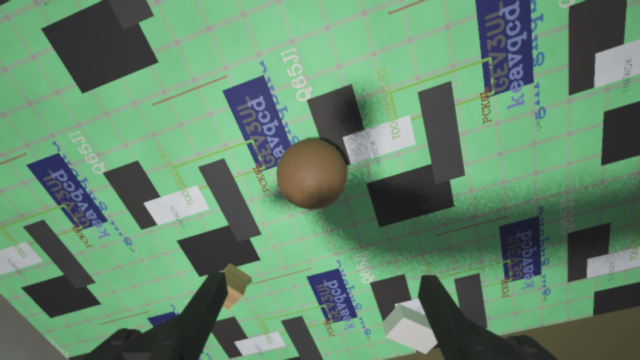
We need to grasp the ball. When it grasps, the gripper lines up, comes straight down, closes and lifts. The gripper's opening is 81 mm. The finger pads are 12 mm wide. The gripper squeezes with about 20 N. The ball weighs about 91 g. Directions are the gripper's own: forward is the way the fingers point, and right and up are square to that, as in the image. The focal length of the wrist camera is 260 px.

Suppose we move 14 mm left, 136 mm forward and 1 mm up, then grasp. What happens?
It's held firmly, and lifts cleanly.

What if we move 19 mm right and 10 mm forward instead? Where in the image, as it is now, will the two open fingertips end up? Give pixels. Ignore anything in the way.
(276, 267) and (454, 269)

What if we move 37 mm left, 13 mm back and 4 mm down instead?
(119, 315) and (330, 319)

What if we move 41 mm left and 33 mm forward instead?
(173, 237) and (322, 239)

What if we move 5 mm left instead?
(213, 283) and (406, 286)

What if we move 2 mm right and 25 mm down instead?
(238, 326) and (416, 329)

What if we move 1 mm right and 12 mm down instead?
(231, 304) and (417, 307)

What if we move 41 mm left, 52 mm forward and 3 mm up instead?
(188, 215) and (321, 216)

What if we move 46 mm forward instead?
(254, 225) and (392, 227)
